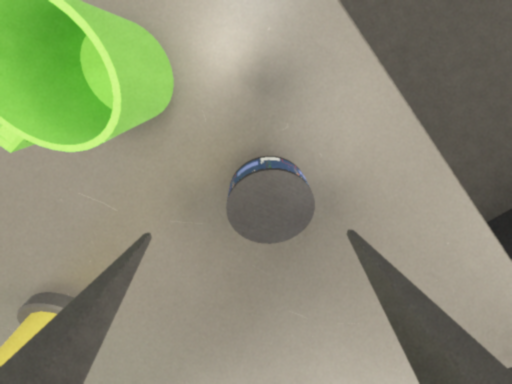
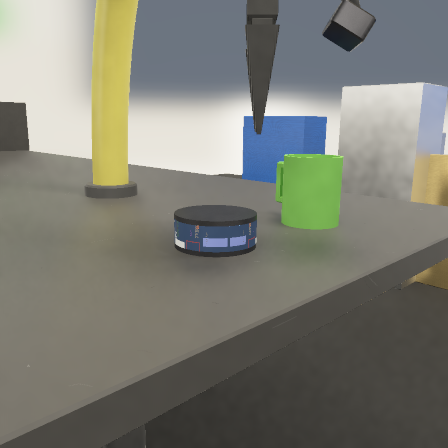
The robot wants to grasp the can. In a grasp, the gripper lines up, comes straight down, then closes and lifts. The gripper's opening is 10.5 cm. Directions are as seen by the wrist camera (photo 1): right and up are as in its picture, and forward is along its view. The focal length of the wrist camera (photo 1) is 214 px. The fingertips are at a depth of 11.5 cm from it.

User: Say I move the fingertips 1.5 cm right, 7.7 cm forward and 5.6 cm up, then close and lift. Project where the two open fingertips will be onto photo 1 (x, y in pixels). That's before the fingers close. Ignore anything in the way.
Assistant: (210, 155) and (327, 154)

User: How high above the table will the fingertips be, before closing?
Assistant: 2.1 cm

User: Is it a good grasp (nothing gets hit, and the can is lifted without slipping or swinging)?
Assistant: No.
